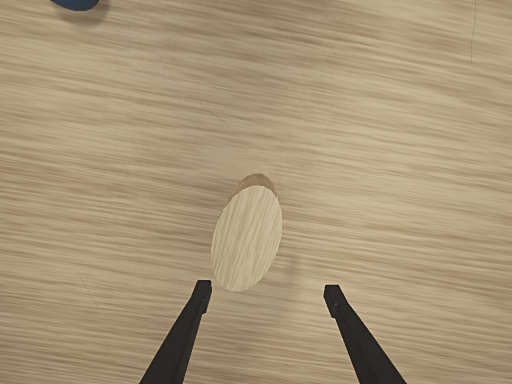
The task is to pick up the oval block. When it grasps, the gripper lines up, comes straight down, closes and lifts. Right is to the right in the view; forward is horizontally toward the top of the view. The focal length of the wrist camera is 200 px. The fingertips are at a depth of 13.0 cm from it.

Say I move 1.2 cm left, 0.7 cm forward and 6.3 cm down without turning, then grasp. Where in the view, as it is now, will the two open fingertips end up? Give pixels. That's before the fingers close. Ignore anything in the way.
[213, 230] and [290, 233]

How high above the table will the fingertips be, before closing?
1.8 cm

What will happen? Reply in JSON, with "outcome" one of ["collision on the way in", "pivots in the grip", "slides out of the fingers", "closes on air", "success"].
{"outcome": "success"}

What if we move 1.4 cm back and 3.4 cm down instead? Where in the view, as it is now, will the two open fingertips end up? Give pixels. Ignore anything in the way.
[221, 270] and [309, 273]

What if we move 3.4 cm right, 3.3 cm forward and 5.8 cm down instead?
[262, 207] and [345, 210]

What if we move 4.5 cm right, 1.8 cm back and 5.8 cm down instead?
[273, 256] and [350, 259]

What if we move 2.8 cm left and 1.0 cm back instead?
[171, 299] and [280, 302]

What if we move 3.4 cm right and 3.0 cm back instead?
[263, 321] and [368, 325]

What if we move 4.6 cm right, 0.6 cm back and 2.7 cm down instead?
[277, 268] and [370, 271]

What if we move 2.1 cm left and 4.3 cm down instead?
[198, 248] and [283, 251]

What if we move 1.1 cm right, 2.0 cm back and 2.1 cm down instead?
[233, 286] and [326, 290]
